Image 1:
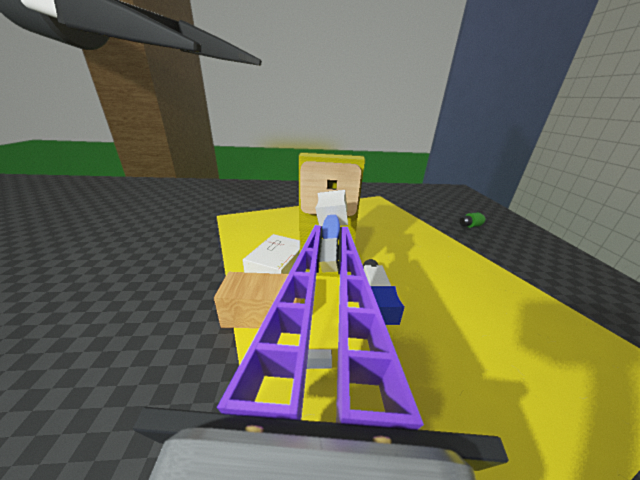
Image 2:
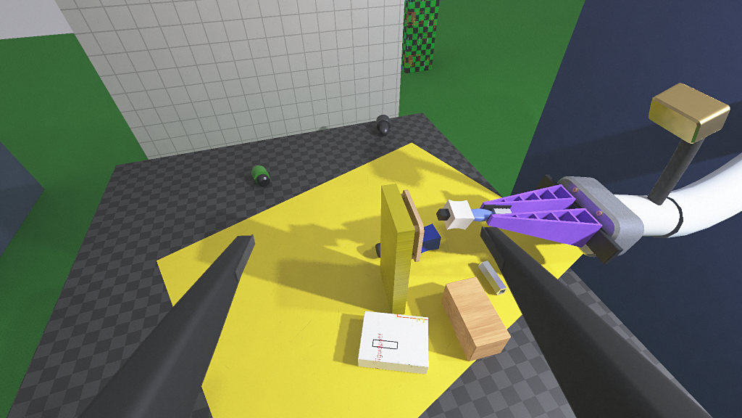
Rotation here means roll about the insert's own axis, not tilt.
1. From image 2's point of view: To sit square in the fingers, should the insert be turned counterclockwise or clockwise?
counterclockwise
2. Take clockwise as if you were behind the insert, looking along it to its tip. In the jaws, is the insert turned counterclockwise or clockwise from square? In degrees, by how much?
counterclockwise, 11 degrees
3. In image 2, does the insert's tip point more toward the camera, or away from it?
toward
